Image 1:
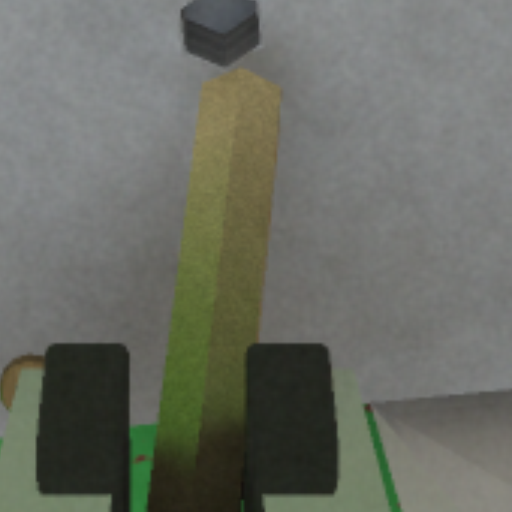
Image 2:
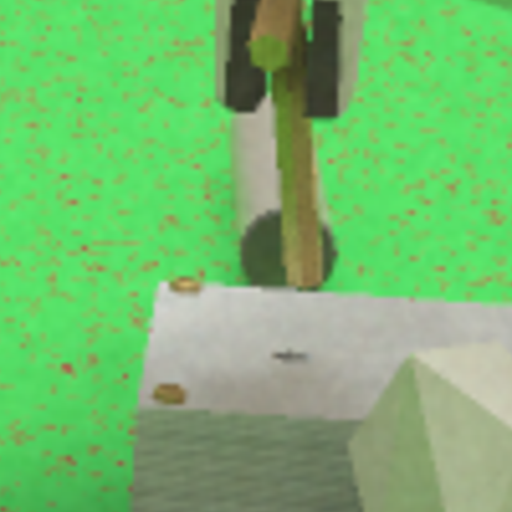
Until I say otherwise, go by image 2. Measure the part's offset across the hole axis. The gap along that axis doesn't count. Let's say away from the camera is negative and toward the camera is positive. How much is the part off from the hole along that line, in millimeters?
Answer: +1 mm
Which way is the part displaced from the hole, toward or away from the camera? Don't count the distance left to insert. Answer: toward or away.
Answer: toward
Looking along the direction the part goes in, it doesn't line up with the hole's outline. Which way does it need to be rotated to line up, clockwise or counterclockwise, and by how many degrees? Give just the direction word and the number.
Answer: counterclockwise 6.3
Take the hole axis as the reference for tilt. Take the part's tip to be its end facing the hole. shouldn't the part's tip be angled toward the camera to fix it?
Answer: yes
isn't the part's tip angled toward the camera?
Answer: no
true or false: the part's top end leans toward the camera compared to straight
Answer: true
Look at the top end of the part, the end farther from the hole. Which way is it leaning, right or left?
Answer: Left
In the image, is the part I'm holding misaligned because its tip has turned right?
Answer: Yes
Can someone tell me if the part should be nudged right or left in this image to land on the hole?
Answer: It should be nudged left.
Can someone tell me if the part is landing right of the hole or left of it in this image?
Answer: It's landing right of it.
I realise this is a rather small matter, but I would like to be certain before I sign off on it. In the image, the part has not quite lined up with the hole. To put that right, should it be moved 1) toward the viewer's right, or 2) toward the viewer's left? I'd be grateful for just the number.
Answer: 2
